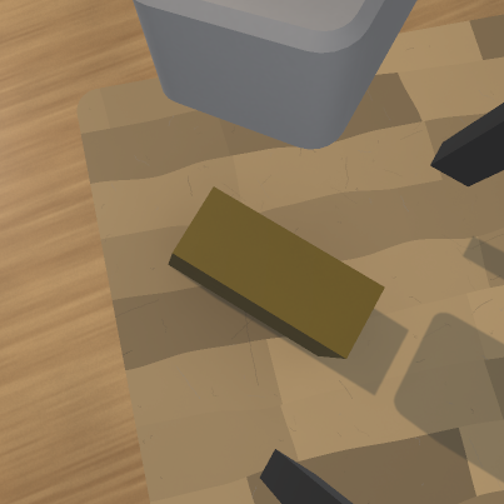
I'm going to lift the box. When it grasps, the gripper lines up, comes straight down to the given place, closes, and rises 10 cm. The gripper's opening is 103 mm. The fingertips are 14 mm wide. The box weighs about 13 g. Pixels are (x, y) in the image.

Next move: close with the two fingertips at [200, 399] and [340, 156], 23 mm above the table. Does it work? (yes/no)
yes
